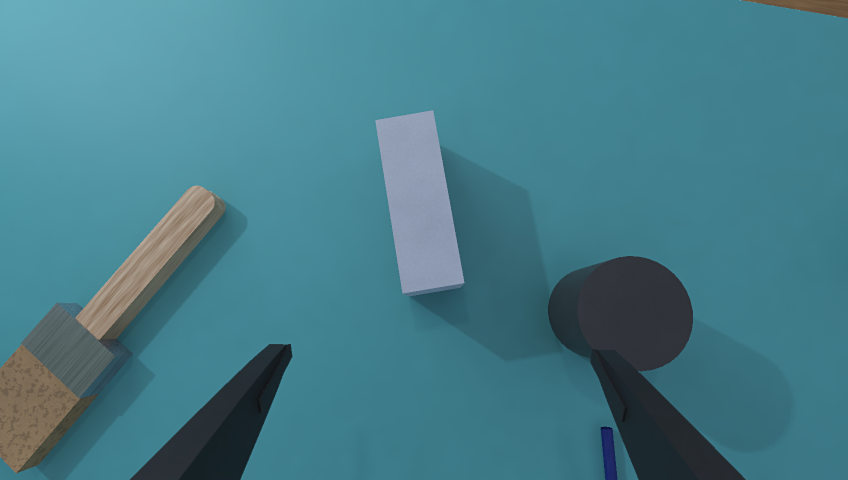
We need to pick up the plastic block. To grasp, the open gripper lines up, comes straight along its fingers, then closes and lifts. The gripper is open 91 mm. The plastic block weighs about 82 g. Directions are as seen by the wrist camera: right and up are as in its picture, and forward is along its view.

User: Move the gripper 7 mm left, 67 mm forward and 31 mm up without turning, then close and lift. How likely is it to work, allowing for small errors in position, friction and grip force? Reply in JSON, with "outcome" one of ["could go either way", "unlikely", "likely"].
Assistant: {"outcome": "could go either way"}

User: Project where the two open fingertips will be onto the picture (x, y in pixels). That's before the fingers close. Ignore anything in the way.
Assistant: (319, 245) and (518, 247)

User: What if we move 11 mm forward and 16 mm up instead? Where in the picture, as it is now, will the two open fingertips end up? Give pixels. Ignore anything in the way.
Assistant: (301, 292) and (578, 296)

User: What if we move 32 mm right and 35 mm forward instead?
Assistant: (401, 327) and (640, 331)
